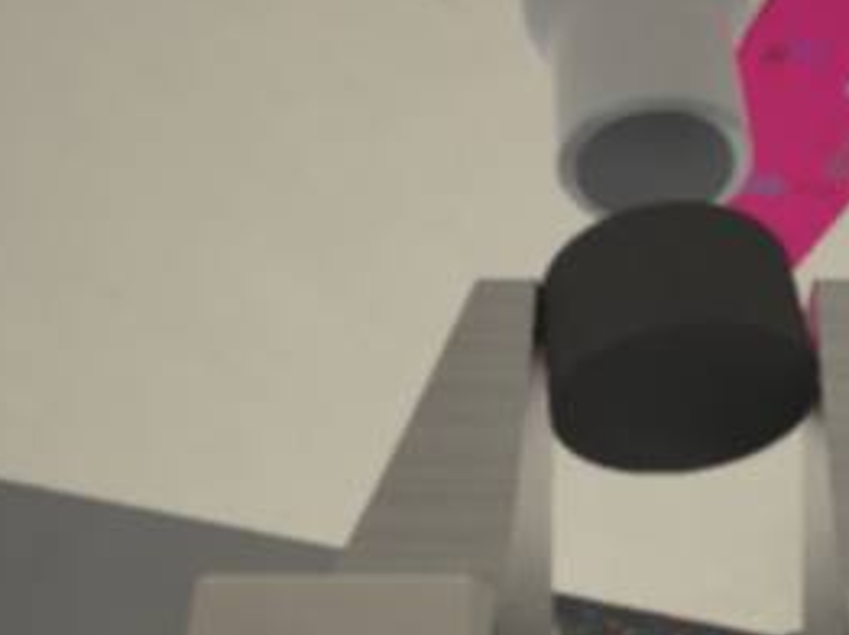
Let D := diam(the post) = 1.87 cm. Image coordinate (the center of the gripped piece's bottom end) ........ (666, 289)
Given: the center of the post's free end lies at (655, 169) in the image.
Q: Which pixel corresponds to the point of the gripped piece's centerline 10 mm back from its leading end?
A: (681, 378)
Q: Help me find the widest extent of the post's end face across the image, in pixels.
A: 197 px
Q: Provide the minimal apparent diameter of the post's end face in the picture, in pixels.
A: 135 px
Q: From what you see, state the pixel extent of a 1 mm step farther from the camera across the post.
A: 7.2
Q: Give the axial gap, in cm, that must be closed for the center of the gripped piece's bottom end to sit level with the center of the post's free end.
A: 1.18 cm
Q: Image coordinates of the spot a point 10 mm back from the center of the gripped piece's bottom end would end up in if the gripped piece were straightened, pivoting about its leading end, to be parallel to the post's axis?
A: (677, 384)
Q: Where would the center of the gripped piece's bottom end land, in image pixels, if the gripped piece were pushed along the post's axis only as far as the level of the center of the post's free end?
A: (655, 190)
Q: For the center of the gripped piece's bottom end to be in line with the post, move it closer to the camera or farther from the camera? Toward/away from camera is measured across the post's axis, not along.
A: closer
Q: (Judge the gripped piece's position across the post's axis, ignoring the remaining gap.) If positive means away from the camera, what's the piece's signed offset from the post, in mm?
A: +3.0 mm
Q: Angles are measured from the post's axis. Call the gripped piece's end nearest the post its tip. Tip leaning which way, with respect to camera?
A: Away from the camera.
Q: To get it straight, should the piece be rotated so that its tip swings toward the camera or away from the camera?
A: Toward the camera
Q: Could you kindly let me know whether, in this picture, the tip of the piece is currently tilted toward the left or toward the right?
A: The tip is tilted toward the left.
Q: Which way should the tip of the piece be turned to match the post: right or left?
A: Right
